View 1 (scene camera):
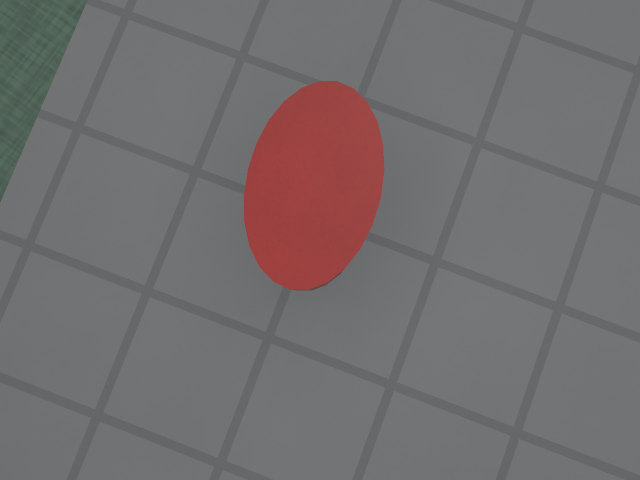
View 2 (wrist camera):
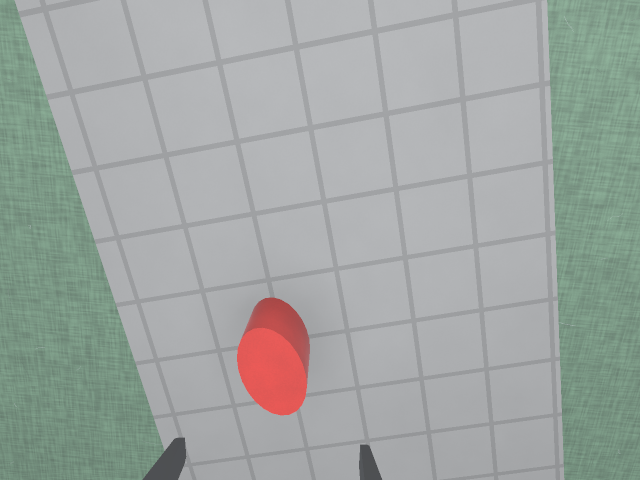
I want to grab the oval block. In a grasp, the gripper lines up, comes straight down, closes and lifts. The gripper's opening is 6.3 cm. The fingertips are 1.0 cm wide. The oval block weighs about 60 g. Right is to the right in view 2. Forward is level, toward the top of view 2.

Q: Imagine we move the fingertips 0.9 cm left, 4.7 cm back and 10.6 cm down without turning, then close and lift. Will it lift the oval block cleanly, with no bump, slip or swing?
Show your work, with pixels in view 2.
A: Open fingertips: [233, 384] and [332, 388]
Their height above the table: 1.5 cm
Way in: clear.
The fingers overlap it by 2.6 cm from their tips.
They meet a corner or a slope.
That's too steep for friction to hold.
Answer: No.
